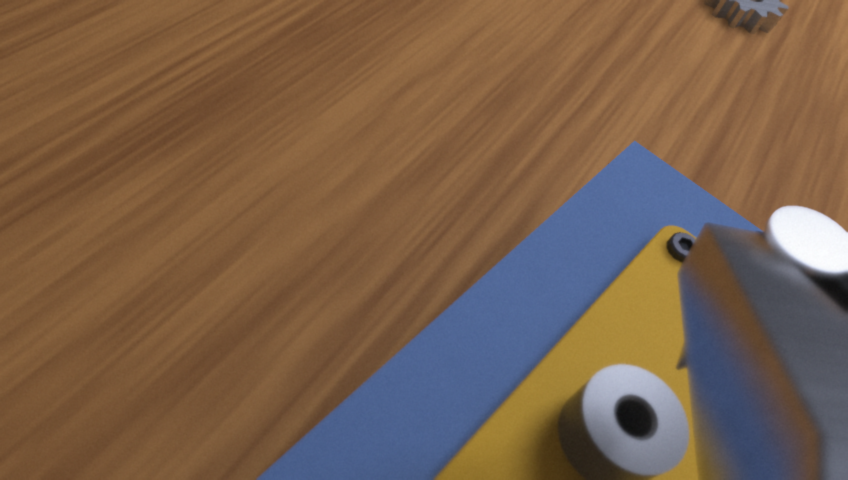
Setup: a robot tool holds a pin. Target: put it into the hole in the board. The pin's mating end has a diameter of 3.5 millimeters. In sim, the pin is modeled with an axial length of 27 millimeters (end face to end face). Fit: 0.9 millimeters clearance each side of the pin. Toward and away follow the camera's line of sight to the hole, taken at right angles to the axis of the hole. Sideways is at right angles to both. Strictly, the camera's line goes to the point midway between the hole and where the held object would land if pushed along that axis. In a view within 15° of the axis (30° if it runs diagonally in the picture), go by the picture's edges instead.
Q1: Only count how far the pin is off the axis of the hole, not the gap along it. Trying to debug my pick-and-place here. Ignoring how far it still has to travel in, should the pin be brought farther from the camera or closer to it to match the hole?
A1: Closer
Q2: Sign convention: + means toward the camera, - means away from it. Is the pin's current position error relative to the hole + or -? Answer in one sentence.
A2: The error is -.
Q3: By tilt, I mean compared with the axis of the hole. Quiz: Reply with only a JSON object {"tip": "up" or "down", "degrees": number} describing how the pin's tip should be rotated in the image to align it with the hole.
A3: {"tip": "up", "degrees": 5}
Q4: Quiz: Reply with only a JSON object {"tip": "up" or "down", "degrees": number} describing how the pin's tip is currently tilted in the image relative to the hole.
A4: {"tip": "down", "degrees": 5}
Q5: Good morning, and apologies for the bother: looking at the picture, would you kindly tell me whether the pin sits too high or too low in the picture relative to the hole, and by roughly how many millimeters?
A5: Too high, by 2.0 mm
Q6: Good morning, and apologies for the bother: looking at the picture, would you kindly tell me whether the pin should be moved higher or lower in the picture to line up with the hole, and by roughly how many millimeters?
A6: Lower, by 2.0 mm
